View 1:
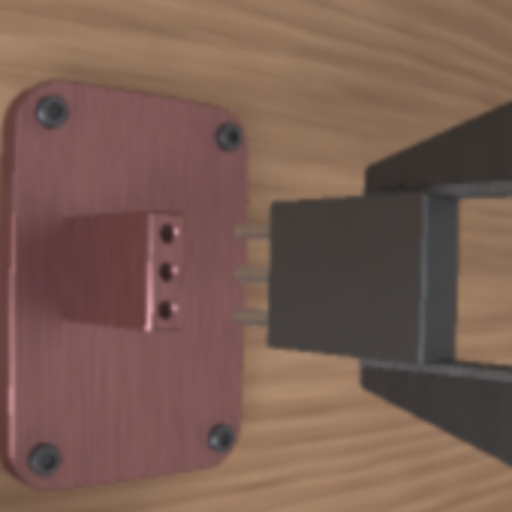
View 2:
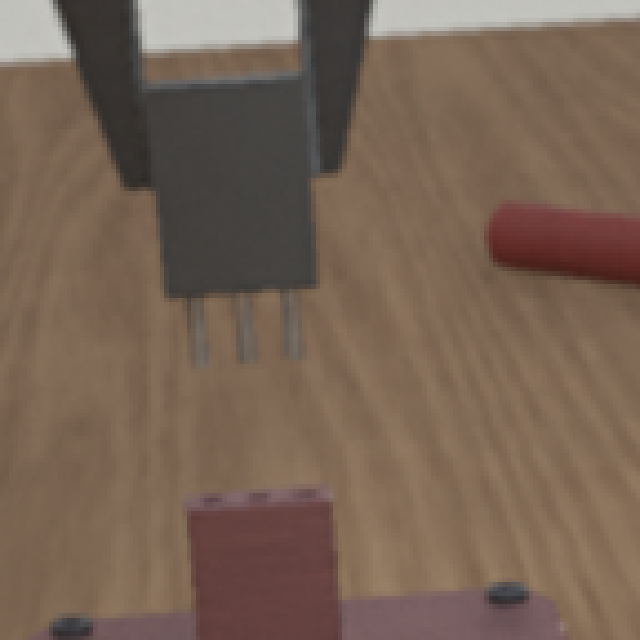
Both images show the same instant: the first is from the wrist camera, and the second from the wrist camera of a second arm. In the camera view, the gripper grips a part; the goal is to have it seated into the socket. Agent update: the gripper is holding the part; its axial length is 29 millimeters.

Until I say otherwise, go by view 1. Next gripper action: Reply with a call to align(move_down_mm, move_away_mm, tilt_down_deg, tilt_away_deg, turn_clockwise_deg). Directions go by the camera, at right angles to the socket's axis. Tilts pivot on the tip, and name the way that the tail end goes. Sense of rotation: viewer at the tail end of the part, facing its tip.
align(0.0, 0.1, 0, 0, 0)
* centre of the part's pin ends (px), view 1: (240, 273)
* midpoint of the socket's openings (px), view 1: (167, 271)
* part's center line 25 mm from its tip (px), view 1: (406, 278)
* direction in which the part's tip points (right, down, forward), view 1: [-0.64, -0.04, 0.77]
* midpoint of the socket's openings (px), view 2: (258, 496)
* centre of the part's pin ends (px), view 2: (247, 362)
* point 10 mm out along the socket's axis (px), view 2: (251, 405)
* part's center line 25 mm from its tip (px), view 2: (227, 123)
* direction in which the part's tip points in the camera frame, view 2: [0.07, 0.92, 0.38]
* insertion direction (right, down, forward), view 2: [0.06, 0.92, 0.39]
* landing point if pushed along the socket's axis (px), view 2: (258, 496)
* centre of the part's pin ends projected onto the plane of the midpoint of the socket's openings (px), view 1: (167, 271)
